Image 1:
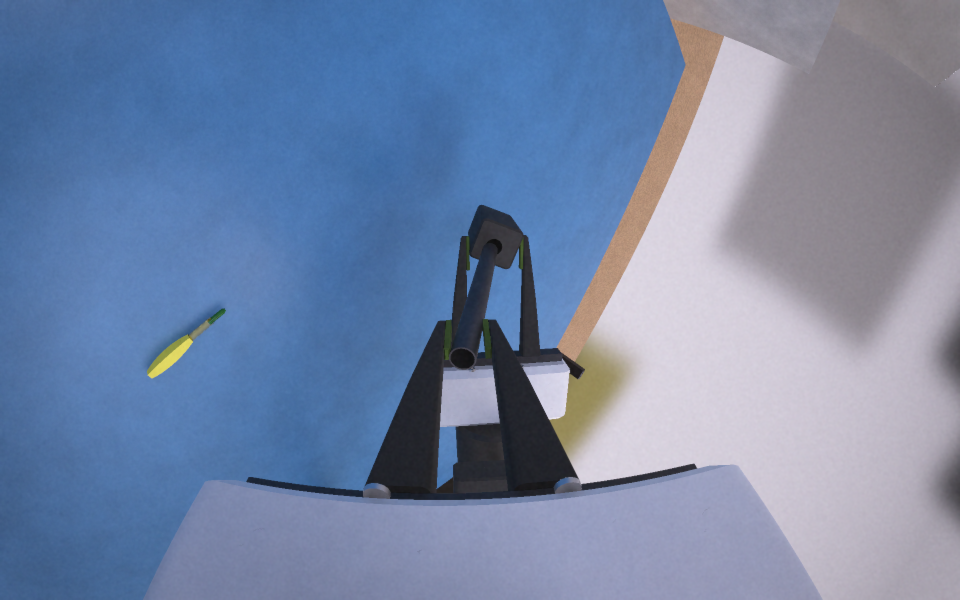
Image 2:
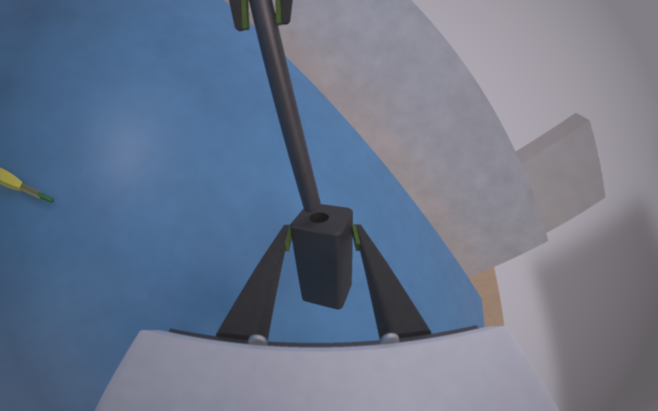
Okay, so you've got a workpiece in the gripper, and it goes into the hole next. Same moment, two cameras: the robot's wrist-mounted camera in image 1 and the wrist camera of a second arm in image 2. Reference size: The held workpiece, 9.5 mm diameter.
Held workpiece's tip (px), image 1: x=489, y=250
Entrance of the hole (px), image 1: x=493, y=247
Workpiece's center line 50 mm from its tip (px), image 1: x=481, y=282
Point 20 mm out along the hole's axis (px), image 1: x=496, y=255
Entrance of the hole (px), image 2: x=319, y=217
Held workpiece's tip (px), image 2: x=312, y=207
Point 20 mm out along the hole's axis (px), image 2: x=316, y=183
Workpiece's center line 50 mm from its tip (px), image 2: x=288, y=114
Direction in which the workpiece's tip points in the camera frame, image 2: [0.19, 0.82, 0.54]
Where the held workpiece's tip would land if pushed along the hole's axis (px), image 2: x=313, y=218
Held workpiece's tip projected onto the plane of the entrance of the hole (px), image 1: x=489, y=247
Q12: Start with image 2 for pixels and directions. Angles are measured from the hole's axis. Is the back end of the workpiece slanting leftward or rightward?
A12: It slants leftward.
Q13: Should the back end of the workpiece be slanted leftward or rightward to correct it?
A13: It should be slanted rightward.
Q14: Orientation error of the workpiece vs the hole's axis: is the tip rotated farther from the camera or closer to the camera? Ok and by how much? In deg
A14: Farther, 3 degrees
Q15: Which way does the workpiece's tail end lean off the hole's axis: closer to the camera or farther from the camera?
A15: Closer
